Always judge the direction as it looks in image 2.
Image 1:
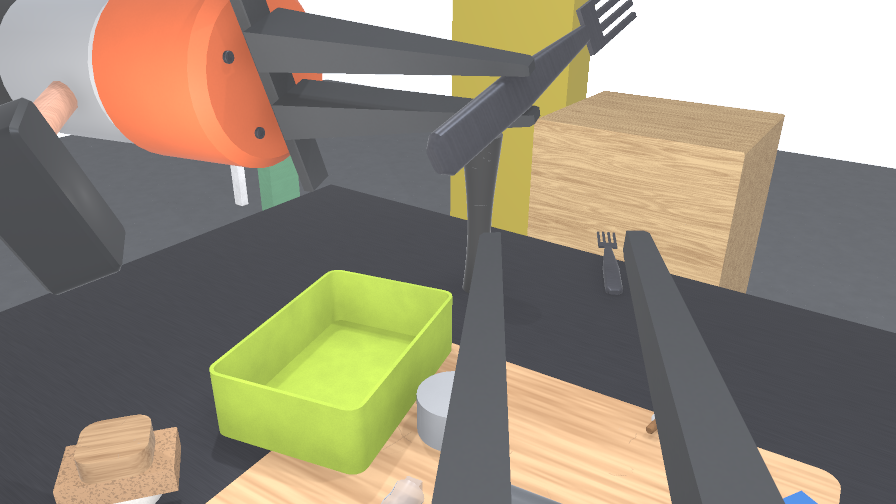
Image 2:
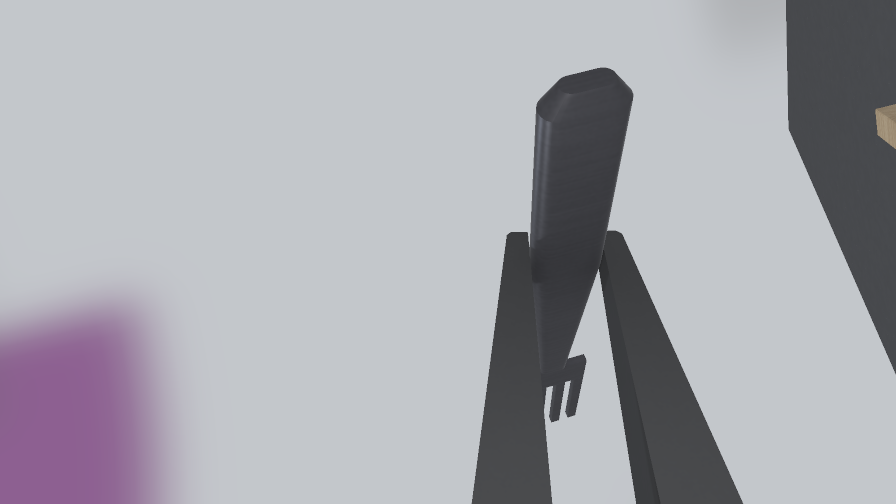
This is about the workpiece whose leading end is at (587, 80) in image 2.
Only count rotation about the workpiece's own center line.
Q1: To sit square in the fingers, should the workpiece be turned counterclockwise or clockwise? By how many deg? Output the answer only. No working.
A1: clockwise, 17°
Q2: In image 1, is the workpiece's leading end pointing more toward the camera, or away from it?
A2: toward
